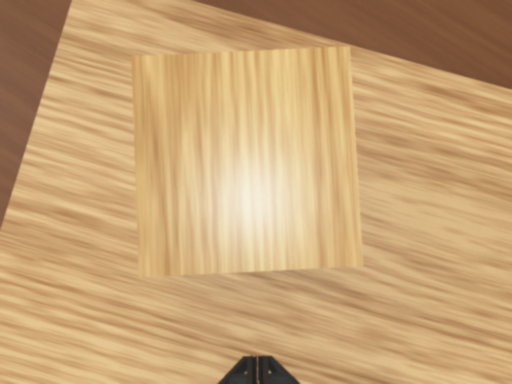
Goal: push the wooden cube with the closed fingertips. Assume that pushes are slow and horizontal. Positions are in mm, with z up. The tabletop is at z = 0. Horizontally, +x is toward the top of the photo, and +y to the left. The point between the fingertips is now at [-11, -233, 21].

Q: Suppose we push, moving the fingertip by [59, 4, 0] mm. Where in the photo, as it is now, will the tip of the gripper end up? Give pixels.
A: [247, 211]

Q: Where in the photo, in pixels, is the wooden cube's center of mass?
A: [248, 171]

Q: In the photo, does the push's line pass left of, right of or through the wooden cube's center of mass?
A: Through it

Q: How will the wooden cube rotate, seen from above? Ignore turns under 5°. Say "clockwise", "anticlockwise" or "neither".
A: neither

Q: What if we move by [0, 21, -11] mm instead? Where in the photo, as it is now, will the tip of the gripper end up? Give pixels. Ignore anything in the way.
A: [208, 349]

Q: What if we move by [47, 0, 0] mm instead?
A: [257, 242]
